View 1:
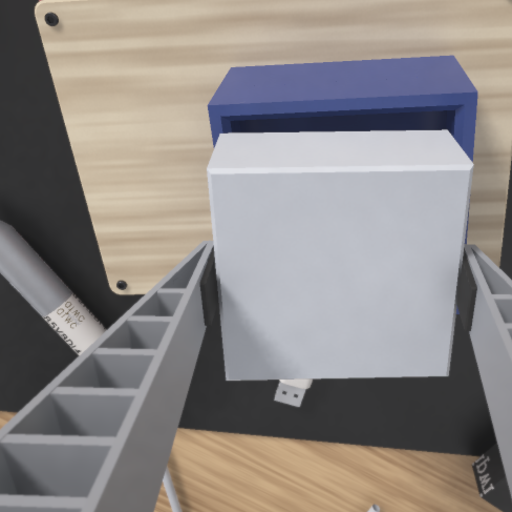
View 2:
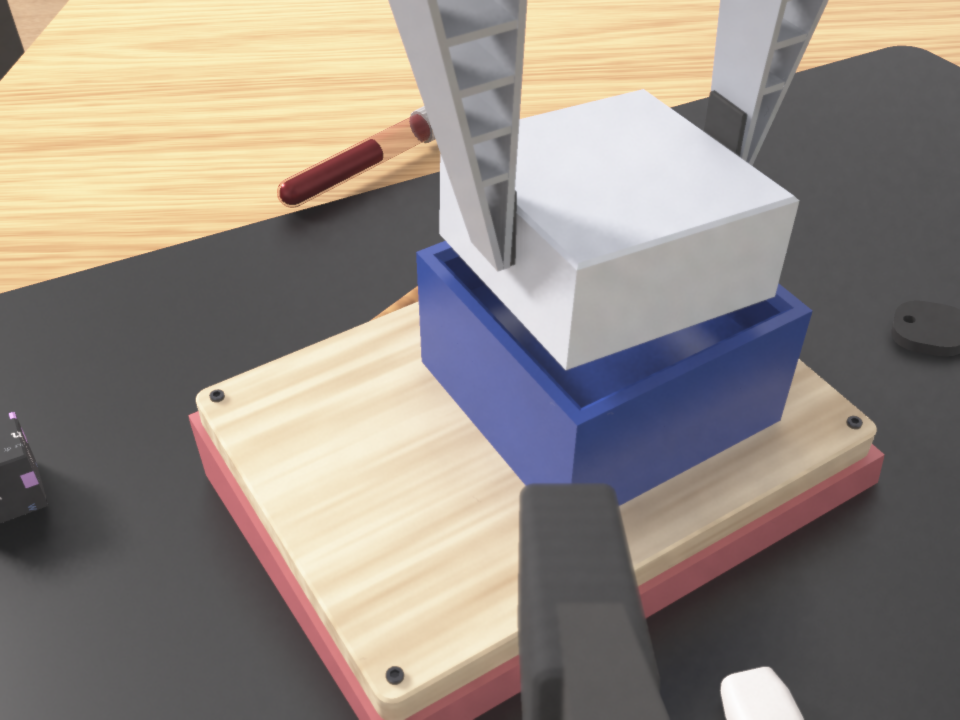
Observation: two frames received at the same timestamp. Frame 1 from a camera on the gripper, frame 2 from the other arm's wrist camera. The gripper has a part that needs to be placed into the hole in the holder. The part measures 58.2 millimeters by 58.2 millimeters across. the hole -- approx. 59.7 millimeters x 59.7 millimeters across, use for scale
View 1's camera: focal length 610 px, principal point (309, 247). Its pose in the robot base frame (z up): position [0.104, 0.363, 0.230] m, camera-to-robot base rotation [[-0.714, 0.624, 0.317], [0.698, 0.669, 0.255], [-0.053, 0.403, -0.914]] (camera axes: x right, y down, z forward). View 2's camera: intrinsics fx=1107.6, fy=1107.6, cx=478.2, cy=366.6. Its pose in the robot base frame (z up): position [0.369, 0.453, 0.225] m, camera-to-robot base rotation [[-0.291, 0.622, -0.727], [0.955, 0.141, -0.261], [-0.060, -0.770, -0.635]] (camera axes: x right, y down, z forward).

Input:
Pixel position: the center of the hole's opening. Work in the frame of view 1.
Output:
(345, 218)
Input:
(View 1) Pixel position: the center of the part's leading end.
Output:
(333, 232)
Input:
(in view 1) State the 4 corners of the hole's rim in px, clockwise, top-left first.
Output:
(228, 123), (456, 112), (445, 301), (253, 306)
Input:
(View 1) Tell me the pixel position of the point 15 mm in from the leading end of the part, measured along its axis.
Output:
(336, 258)
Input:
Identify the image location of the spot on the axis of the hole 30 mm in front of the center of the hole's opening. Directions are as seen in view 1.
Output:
(345, 276)
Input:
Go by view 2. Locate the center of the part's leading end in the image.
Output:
(601, 267)
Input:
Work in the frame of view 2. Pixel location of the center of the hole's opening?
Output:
(608, 280)
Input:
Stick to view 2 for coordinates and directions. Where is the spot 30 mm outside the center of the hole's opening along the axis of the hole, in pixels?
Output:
(620, 180)
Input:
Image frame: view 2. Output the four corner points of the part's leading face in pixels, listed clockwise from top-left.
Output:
(444, 238), (630, 185), (768, 298), (566, 369)
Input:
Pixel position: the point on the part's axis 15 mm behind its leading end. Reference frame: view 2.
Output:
(608, 214)
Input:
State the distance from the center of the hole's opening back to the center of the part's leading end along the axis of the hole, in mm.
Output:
6 mm
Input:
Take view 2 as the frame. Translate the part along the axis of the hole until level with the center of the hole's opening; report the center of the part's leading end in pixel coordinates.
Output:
(599, 287)
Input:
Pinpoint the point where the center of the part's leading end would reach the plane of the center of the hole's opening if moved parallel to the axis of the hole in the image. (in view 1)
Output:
(333, 221)
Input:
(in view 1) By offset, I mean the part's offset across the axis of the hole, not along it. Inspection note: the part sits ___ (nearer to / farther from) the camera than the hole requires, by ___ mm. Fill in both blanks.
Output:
Farther from, 1 mm
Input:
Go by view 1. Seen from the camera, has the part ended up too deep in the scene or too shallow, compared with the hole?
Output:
Too deep
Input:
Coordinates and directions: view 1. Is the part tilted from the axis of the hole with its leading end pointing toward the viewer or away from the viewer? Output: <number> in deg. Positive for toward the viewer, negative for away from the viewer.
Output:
-3
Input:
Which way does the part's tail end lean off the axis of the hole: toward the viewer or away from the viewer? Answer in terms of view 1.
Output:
toward
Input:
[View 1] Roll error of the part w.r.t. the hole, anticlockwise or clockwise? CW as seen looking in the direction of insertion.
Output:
clockwise
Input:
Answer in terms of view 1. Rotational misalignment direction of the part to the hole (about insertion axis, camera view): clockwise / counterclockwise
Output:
clockwise
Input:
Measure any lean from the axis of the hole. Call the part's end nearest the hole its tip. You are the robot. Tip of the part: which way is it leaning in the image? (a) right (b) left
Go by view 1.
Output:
b
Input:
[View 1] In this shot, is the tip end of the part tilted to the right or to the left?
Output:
It's tilted to the left.
